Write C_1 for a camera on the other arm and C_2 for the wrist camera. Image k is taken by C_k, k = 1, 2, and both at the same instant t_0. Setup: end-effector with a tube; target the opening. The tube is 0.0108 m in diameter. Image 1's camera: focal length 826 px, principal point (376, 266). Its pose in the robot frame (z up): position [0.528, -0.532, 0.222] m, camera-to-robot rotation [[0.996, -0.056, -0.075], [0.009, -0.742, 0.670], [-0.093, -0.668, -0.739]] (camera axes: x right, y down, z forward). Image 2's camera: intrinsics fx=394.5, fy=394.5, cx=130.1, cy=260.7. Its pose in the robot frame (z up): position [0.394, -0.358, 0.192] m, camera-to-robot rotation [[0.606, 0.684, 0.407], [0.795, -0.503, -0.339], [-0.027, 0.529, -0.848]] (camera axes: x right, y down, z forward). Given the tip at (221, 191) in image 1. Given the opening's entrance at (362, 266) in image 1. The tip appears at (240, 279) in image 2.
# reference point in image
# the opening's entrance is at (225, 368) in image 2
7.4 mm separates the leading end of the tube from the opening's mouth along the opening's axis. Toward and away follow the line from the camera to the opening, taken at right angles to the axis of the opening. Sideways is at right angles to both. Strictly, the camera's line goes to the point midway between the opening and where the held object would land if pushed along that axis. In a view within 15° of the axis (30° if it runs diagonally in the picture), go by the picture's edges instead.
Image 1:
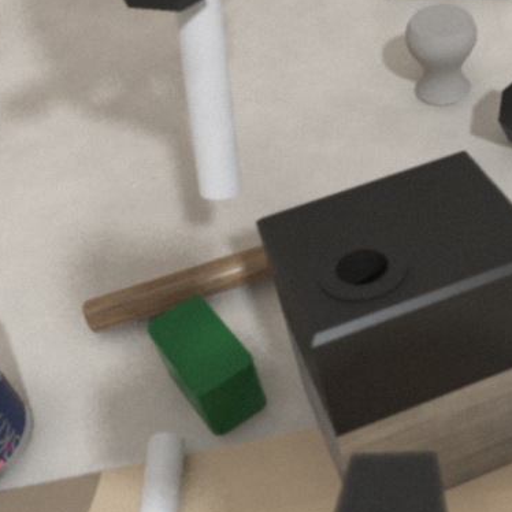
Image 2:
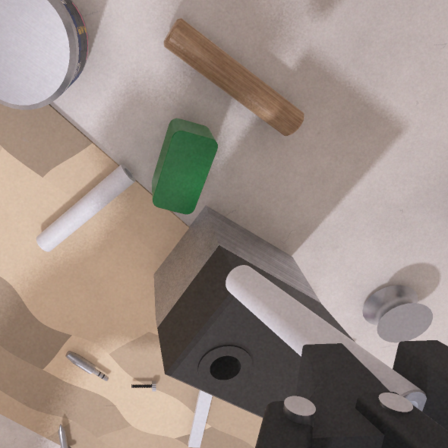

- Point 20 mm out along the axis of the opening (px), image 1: (348, 198)
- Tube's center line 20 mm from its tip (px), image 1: (211, 115)
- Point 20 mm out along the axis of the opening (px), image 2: (239, 406)
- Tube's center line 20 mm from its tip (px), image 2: (276, 308)
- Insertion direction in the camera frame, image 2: [-0.04, -0.44, 0.90]
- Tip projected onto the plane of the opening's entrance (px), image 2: (234, 269)
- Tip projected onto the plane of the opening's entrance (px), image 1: (228, 213)

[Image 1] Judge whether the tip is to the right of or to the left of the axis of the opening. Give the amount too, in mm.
28.3 mm left

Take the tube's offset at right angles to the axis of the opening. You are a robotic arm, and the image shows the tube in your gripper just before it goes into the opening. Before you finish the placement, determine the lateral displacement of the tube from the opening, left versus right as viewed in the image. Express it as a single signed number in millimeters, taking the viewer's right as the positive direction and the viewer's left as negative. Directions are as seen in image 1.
-28.3 mm

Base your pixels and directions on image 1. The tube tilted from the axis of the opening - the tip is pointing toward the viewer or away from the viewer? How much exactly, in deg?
11° toward

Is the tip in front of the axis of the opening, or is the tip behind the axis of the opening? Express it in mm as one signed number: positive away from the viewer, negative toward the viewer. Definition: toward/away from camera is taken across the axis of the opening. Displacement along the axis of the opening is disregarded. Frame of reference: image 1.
34.0

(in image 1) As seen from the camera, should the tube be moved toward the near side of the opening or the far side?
near

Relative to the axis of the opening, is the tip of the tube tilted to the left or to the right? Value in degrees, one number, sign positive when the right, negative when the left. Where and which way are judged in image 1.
-9

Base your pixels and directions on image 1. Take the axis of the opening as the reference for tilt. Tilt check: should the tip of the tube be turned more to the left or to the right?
right
